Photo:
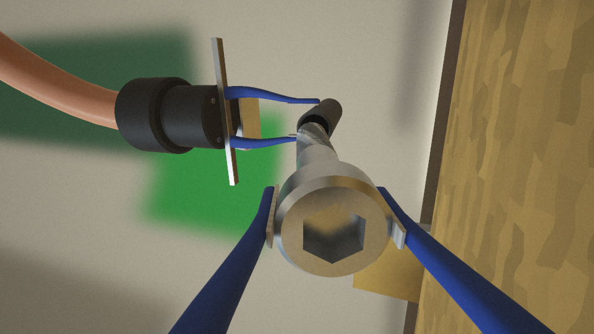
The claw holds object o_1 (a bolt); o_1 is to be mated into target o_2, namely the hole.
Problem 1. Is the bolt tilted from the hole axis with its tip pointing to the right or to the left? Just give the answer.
Left
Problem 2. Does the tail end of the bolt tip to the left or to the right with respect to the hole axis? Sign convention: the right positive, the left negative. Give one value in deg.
14
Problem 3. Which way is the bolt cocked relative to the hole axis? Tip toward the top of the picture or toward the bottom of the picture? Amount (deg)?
2 degrees down
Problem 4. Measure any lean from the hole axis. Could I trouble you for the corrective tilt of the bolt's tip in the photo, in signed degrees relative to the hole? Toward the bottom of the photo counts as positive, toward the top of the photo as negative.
-2°
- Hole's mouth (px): [314, 129]
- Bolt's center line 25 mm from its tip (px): [313, 146]
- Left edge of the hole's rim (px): [300, 128]
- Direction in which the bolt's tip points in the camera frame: [0.01, -0.32, 0.95]
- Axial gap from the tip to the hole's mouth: 1.03 cm
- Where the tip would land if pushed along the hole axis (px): [314, 132]
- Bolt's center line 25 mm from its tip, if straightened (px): [302, 146]
